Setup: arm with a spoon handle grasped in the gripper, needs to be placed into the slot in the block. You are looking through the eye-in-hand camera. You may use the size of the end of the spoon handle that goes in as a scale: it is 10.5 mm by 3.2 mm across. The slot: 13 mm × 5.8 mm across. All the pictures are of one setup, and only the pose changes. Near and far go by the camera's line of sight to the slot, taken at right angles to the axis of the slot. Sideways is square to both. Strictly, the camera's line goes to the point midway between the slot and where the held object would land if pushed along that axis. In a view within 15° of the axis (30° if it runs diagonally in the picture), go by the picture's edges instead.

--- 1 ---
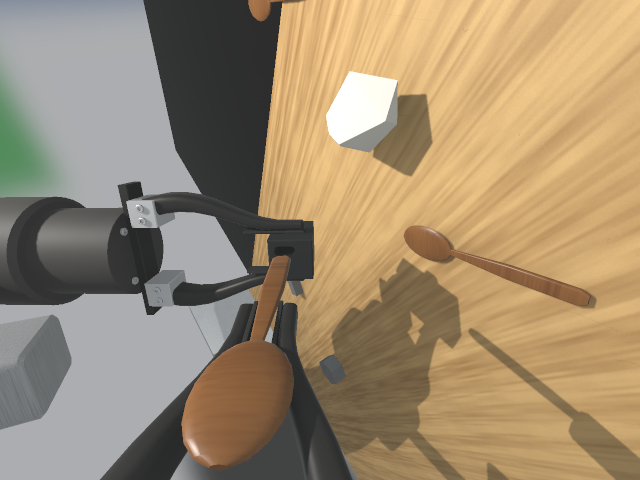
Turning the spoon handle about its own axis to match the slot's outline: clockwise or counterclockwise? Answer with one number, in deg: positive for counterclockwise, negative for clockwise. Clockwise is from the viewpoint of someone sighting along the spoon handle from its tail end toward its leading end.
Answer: 0
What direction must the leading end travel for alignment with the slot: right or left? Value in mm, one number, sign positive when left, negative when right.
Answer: 0
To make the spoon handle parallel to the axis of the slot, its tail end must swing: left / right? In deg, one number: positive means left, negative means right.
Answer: 0
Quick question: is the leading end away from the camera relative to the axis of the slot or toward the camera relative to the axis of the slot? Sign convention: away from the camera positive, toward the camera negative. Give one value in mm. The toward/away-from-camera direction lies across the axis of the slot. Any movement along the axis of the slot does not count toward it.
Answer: 0
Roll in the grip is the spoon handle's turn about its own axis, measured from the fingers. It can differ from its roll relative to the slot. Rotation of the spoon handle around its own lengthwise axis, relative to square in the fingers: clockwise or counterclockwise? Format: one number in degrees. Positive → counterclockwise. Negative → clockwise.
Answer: 0
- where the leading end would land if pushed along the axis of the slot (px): [284, 251]
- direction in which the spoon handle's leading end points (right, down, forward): [0.00, -0.31, 0.95]
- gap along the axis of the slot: 10 mm

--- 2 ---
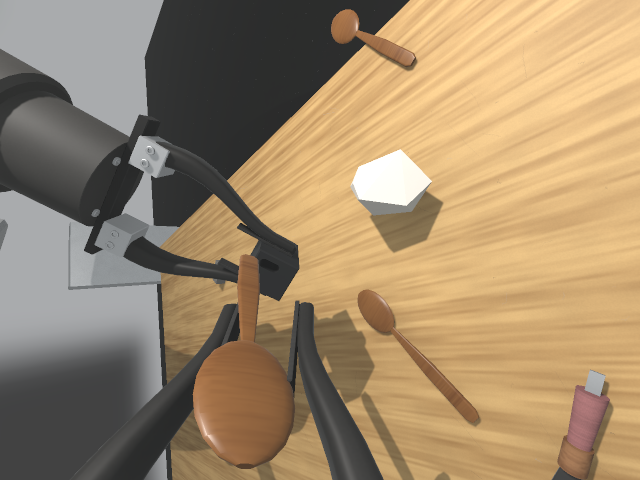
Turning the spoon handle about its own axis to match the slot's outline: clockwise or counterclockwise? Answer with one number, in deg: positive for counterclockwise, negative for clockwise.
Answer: -9
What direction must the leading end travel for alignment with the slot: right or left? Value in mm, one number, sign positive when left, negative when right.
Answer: -13
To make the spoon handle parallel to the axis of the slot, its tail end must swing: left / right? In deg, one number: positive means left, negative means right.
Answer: +6
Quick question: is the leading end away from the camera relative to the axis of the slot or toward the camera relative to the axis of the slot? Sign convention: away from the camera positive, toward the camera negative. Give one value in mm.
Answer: -7
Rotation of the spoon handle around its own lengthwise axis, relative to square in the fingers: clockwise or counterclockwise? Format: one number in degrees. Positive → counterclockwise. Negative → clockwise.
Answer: -23
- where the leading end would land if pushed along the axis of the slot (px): [251, 251]
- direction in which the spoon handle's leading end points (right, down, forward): [-0.20, -0.33, 0.92]
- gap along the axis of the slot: 9 mm

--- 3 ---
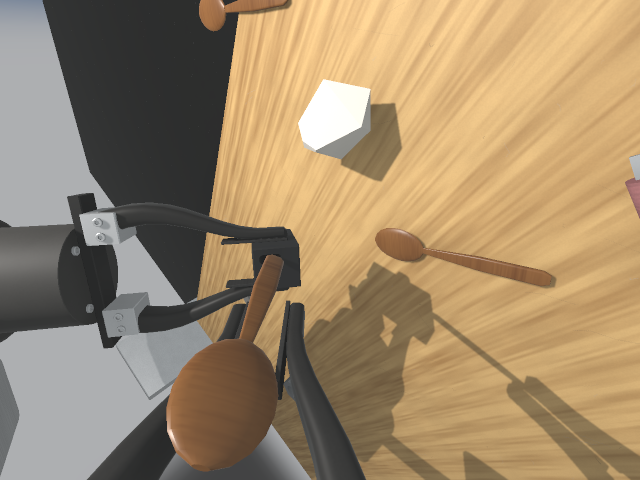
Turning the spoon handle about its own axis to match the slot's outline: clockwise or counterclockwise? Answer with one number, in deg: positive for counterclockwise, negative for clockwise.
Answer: +22
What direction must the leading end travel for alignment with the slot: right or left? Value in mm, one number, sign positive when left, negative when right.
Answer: +3
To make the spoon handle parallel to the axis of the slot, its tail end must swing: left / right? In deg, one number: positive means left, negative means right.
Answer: -13
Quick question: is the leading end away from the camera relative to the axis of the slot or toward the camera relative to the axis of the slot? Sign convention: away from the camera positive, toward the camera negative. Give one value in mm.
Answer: -1
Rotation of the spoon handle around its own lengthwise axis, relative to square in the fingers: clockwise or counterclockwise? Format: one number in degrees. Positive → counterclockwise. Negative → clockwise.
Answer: -22
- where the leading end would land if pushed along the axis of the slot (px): [275, 256]
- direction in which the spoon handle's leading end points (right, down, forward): [0.00, -0.31, 0.95]
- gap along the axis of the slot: 1 mm

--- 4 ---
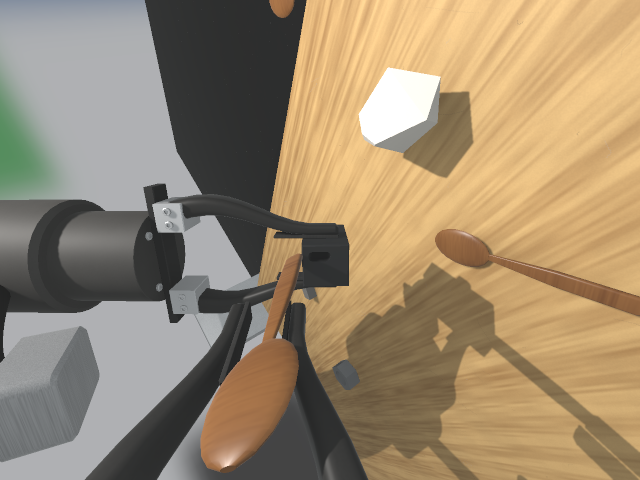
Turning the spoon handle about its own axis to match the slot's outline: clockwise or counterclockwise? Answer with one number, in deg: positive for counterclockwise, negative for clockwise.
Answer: -26
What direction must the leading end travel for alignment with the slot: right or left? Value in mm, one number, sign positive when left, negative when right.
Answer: -14
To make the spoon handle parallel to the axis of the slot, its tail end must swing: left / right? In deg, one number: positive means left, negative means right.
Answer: -3
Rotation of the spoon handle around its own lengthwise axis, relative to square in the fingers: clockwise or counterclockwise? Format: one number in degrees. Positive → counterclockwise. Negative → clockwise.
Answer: +26
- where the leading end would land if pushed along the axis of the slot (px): [295, 256]
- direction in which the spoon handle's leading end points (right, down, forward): [0.04, -0.32, 0.95]
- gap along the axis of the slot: 0 mm

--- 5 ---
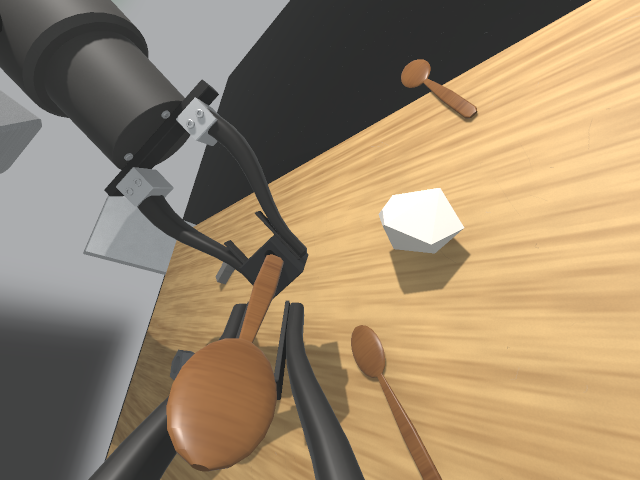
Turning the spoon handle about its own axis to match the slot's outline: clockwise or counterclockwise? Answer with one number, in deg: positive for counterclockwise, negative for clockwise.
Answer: -23
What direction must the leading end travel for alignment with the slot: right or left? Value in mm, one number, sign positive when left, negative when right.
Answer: +1
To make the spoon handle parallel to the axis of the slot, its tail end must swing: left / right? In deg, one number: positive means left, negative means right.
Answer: +3
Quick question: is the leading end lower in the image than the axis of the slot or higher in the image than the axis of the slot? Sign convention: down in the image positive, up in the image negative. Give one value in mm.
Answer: -1
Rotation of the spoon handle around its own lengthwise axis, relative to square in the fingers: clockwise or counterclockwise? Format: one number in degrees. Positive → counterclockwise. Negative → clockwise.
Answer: -25
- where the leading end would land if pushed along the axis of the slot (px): [276, 256]
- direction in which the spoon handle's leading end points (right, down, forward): [0.00, -0.31, 0.95]
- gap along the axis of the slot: 1 mm

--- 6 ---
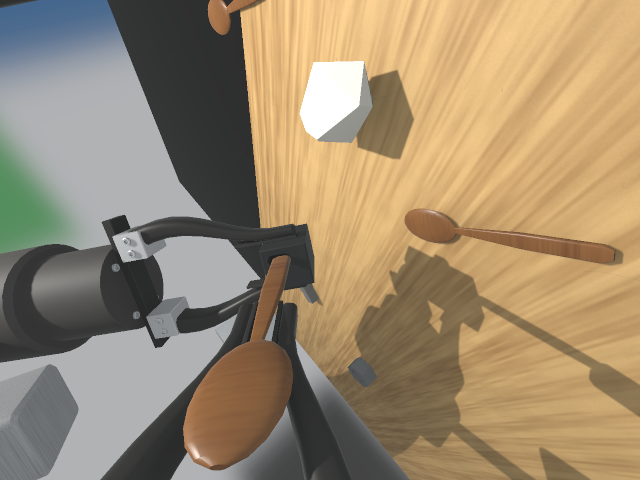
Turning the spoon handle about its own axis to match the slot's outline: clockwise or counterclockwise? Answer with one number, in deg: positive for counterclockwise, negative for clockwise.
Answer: +2
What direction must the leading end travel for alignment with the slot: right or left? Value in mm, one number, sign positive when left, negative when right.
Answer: +2
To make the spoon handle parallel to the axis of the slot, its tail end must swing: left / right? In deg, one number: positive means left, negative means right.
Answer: 0
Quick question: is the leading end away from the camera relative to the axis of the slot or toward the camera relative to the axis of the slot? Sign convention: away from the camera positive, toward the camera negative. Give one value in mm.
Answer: -2
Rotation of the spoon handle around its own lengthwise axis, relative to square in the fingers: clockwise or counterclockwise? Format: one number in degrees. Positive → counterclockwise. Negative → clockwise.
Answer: +8
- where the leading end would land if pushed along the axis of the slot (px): [282, 256]
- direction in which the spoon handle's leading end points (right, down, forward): [0.00, -0.31, 0.95]
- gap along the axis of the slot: 1 mm

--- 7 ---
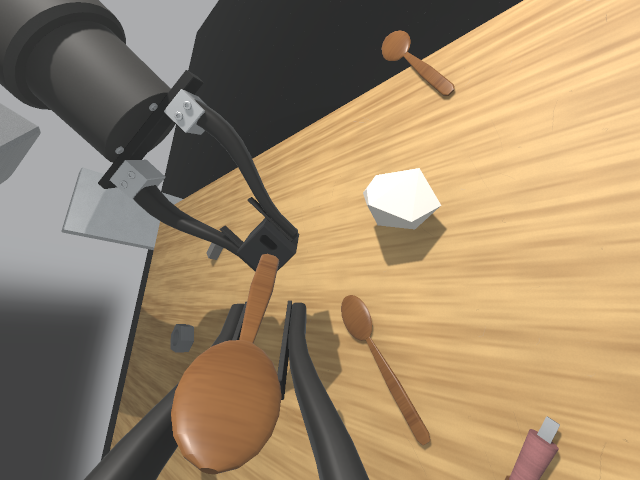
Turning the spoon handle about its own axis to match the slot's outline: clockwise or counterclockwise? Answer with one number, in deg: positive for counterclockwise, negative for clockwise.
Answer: -25
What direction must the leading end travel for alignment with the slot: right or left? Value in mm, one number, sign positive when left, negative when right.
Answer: +4
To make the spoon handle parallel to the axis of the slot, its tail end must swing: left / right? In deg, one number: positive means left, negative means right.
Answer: +2
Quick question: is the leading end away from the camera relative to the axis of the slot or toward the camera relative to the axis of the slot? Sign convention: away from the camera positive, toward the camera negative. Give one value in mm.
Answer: 0
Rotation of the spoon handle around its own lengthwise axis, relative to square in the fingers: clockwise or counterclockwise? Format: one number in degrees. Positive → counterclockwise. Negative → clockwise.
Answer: -21
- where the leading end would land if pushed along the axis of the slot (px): [274, 246]
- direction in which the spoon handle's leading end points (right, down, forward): [-0.04, -0.33, 0.94]
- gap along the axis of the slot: 18 mm

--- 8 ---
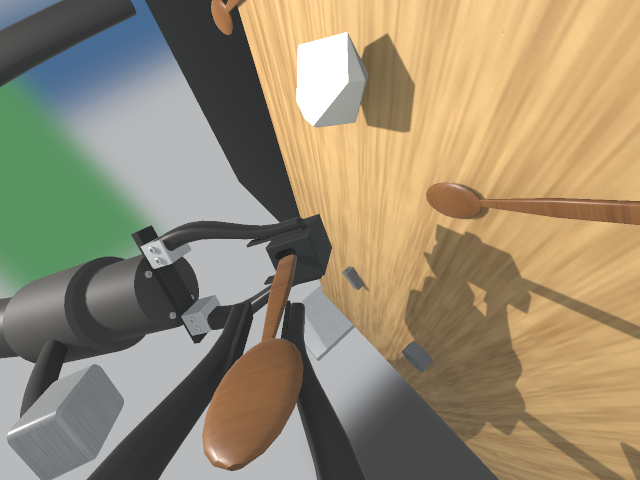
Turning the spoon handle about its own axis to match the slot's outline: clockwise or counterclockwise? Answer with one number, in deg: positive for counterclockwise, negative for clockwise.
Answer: -1
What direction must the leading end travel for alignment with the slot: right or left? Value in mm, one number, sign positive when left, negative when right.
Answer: +3
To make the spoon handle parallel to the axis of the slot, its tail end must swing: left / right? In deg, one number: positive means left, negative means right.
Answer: +6
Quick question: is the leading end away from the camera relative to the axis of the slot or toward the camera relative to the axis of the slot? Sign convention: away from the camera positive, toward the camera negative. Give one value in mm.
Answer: 0
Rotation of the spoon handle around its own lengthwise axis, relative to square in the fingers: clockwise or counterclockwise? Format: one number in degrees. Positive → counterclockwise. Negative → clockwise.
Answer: +20
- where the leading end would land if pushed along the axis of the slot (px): [289, 256]
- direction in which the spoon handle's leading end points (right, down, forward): [0.00, -0.31, 0.95]
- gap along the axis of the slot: 1 mm
